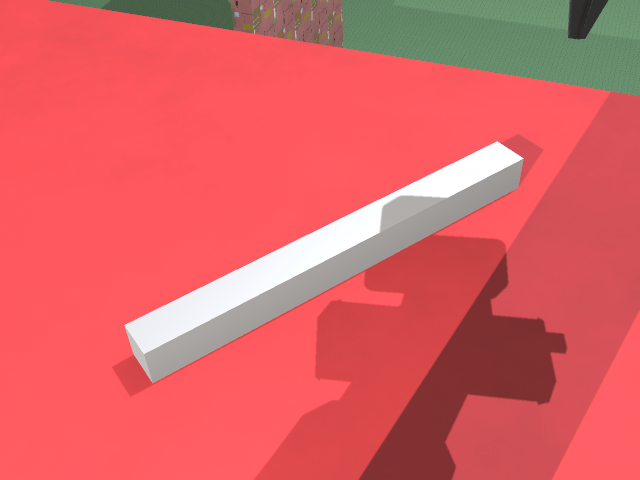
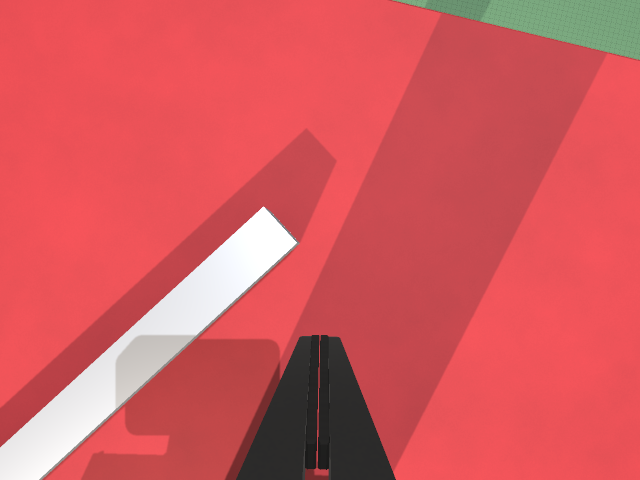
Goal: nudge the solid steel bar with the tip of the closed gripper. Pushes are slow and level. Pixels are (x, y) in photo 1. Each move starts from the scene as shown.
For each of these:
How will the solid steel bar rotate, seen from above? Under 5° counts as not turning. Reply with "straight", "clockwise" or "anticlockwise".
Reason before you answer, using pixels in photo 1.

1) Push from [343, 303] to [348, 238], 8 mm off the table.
Center of mass: [345, 248]
Looking along the push, its line passes 1 mm right of the center of mass.
That leaves almost no lever to turn it.
Answer: straight

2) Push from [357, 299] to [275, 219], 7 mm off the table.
Center of mass: [345, 248]
Looking along the push, its line passes 16 mm left of the center of mass.
Pushing on the left turns it clockwise.
Answer: clockwise

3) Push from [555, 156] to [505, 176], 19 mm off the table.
Center of mass: [345, 248]
The line of the push goes through the center of mass.
That leaves almost no lever to turn it.
Answer: straight
